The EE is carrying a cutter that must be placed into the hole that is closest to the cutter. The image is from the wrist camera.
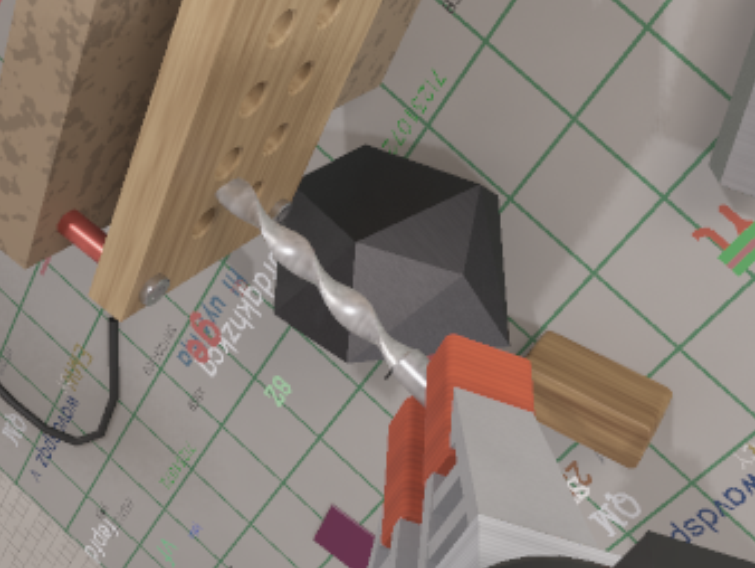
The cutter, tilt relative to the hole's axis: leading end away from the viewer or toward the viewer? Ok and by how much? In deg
away, 7°

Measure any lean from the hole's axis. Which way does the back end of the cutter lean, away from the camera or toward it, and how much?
Toward the camera, 7 degrees.
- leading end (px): (228, 186)
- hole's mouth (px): (229, 163)
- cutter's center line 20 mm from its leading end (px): (308, 265)
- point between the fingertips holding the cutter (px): (457, 394)
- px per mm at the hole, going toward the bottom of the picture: 6.0
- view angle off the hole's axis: 69°
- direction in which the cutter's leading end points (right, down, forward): [-0.70, -0.66, 0.26]
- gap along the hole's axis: 2.2 mm
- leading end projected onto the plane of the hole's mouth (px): (218, 179)
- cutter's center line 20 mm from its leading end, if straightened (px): (321, 258)
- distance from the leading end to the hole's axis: 3.2 mm
